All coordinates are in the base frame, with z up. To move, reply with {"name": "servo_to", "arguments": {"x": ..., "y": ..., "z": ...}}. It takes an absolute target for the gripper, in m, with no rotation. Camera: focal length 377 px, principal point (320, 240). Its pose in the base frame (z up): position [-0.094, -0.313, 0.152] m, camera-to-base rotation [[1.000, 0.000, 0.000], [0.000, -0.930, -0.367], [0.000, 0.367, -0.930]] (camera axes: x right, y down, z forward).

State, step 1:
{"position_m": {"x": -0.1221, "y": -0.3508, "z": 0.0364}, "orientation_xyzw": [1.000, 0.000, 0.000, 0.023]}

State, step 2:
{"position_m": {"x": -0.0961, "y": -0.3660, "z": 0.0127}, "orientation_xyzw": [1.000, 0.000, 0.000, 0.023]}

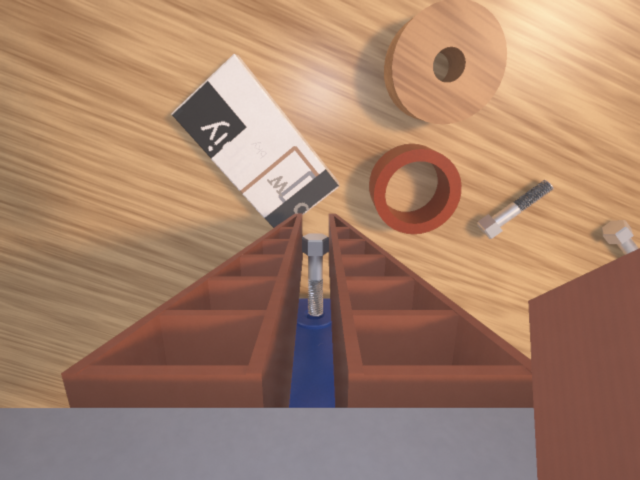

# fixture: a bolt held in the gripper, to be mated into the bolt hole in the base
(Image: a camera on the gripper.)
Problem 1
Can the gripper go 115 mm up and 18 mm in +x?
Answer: {"name": "servo_to", "arguments": {"x": -0.0781, "y": -0.3660, "z": 0.1277}}
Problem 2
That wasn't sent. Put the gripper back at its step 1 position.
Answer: {"name": "servo_to", "arguments": {"x": -0.1221, "y": -0.3508, "z": 0.0364}}
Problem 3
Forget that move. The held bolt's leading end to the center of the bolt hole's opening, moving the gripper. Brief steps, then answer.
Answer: Now at {"x": -0.0961, "y": -0.3660, "z": 0.0127}
Move by {"x": -0.0006, "y": -0.0027, "z": -0.0035}
x: -0.0961 - 0.0006 = -0.0967
y: -0.3660 - 0.0027 = -0.3687
z: 0.0127 - 0.0035 = 0.0092
Final answer: {"name": "servo_to", "arguments": {"x": -0.0967, "y": -0.3687, "z": 0.0092}}
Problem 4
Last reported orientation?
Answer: [1.000, 0.000, 0.000, 0.023]
